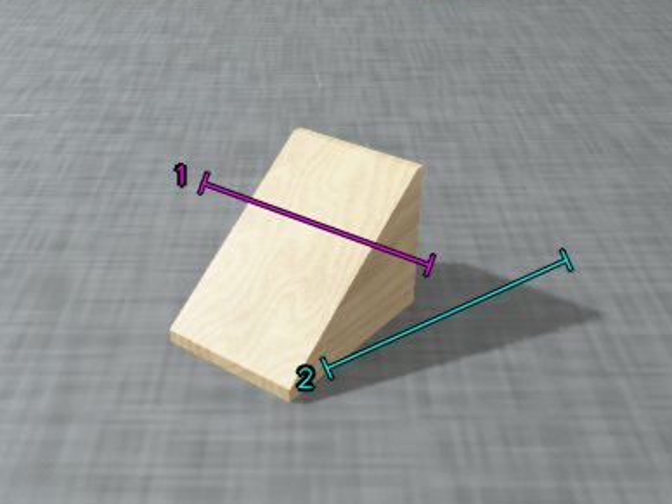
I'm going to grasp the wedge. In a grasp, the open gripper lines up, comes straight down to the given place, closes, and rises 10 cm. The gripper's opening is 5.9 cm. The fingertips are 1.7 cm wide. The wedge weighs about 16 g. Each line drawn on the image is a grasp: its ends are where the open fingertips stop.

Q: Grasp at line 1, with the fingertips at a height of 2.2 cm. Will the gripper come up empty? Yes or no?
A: No
